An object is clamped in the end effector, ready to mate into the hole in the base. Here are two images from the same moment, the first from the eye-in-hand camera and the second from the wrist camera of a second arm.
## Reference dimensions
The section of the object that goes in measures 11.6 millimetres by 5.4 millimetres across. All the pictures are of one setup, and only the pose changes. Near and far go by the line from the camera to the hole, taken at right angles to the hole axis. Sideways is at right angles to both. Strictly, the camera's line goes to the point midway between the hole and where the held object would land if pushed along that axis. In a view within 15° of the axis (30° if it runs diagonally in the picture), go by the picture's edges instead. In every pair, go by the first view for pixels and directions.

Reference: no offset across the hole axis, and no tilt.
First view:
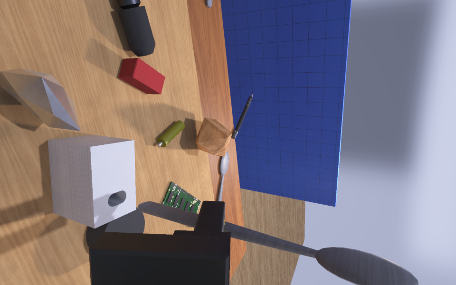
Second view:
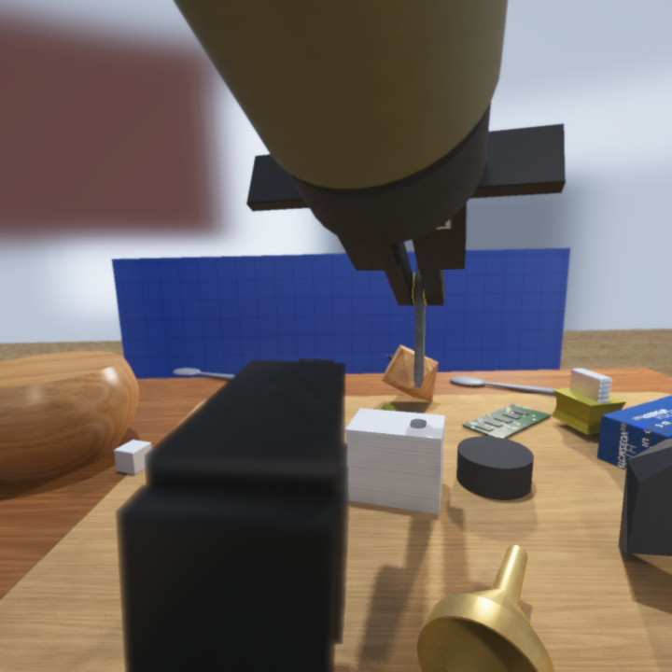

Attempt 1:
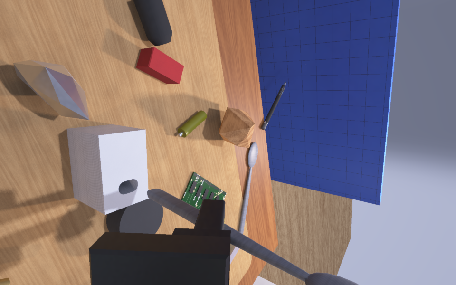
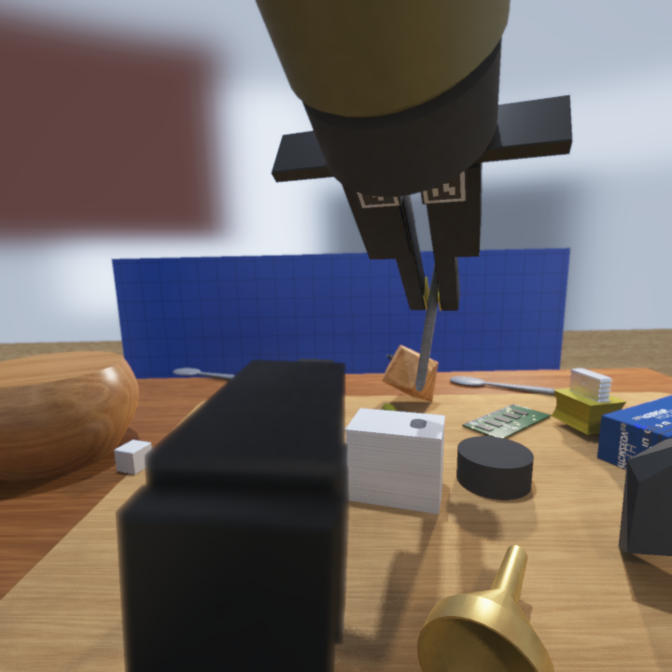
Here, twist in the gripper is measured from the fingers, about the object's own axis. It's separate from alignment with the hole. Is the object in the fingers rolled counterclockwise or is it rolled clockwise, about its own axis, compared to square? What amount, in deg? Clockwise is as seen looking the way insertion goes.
0 degrees

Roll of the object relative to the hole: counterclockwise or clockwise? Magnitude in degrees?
Clockwise, 2 degrees
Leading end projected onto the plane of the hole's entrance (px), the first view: x=133, y=184

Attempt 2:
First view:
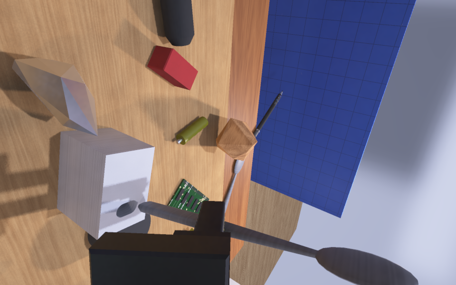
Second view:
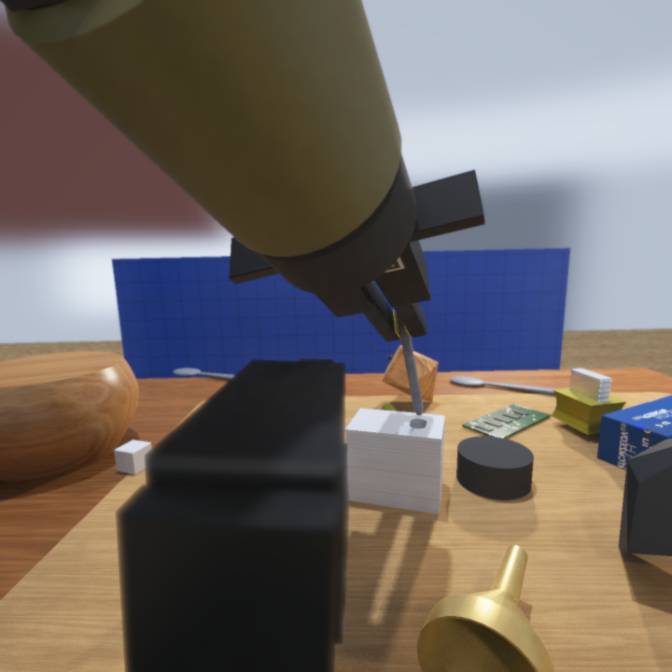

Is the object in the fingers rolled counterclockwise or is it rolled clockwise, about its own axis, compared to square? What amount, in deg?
0 degrees

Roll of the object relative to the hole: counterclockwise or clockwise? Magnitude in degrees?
0 degrees
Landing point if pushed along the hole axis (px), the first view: x=139, y=203

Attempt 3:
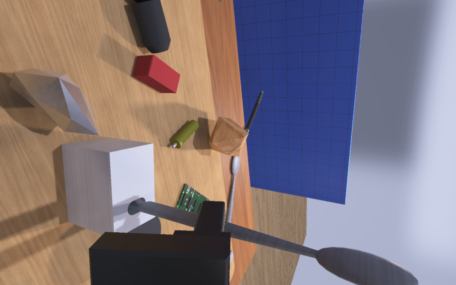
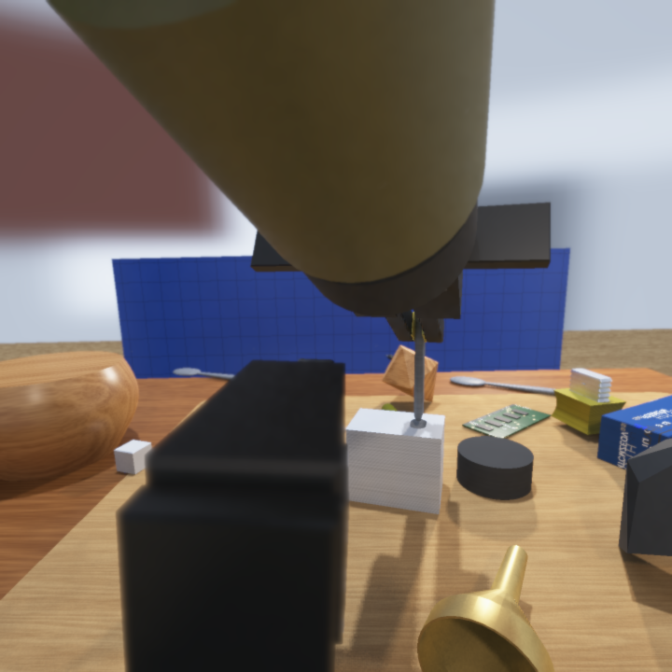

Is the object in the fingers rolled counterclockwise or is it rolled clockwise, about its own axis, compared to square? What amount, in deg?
0 degrees

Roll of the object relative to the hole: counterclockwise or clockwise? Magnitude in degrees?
Clockwise, 1 degree
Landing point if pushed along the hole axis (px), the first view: x=139, y=204

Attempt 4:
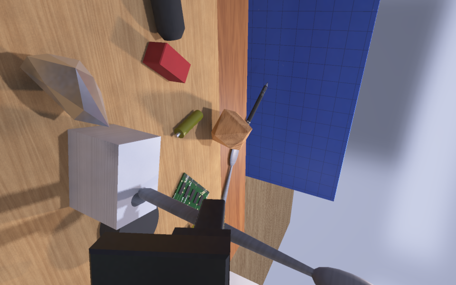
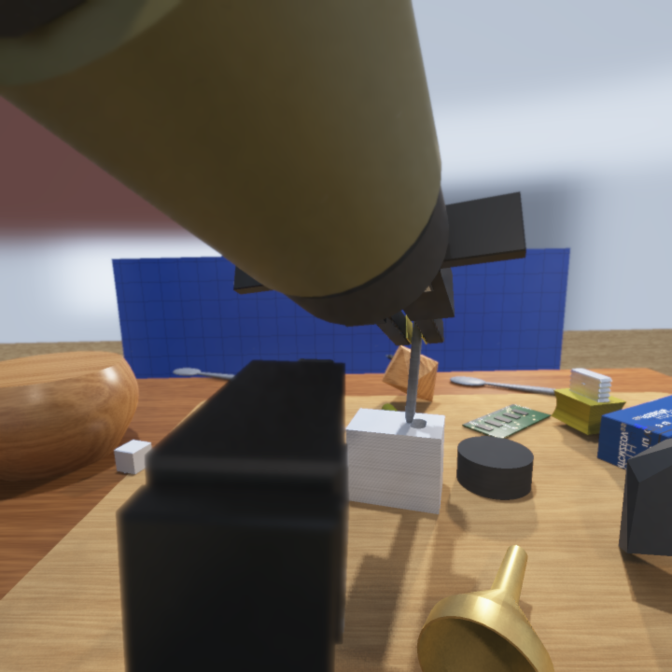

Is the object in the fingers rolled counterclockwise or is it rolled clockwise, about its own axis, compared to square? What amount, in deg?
0 degrees

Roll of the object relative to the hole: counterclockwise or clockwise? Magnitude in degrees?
Clockwise, 2 degrees
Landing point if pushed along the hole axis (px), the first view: x=140, y=190
